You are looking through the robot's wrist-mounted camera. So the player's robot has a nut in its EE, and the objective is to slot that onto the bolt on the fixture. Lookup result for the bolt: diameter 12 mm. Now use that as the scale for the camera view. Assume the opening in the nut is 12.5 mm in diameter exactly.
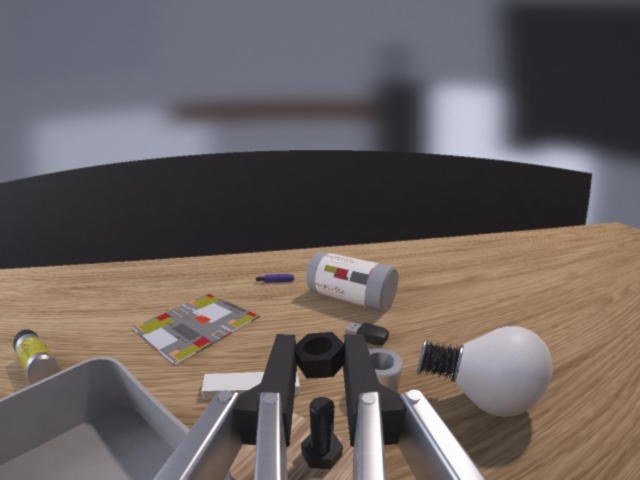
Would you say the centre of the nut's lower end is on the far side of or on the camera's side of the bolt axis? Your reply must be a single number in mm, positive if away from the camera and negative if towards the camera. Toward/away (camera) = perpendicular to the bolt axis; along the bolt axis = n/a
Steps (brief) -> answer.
Leading end at (321, 363), bolt at (322, 404)
Gap along the axis ≈ 21.2 mm
Pushed straight on, it lands at (321, 397)
Its miss has a component of 7.7 px away from the camera
Scale that way ≈ 1.48 px/mm
Offset = 7.7 / 1.48 = 5.2 mm
Final answer: 5.2
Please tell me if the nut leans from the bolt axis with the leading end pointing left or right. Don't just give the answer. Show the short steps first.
Leading end at (321, 363)
10 mm back along its center line: (318, 346)
If it were straight, that would be at (321, 345)
The difference has a component of 3.5 px left
At about 2.39 px/mm, that's 3.5 / 2.39 = 1.5 mm
Its upper end leans asin(1.5 / 10) = 9° that way, so its leading end points right
Final answer: right
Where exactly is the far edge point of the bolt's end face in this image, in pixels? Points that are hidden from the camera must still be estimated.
(322, 396)
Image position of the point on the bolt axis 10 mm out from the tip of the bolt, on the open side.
(322, 389)
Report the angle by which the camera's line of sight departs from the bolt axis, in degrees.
43°
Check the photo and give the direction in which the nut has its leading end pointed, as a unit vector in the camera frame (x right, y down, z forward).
[0.15, 0.94, 0.31]
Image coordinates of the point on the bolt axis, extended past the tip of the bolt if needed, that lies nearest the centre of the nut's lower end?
(322, 371)
